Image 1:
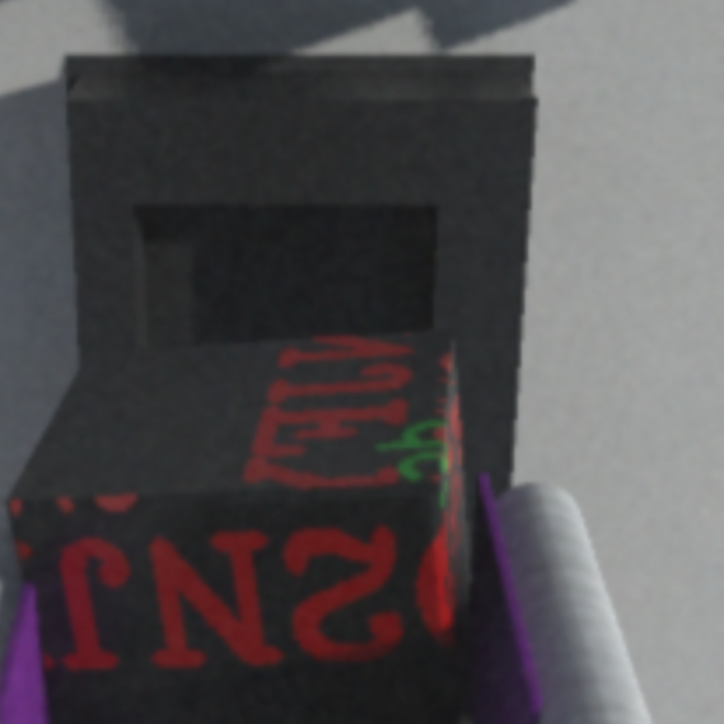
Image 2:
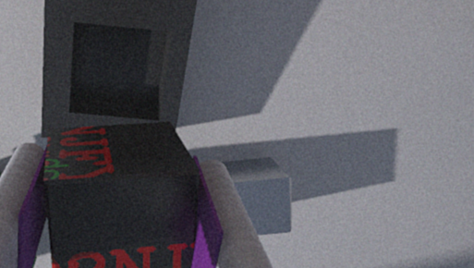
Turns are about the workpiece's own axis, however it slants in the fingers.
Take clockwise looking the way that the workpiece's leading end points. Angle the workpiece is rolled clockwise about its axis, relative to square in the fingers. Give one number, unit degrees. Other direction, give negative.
-7

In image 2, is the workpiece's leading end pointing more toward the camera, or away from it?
Away
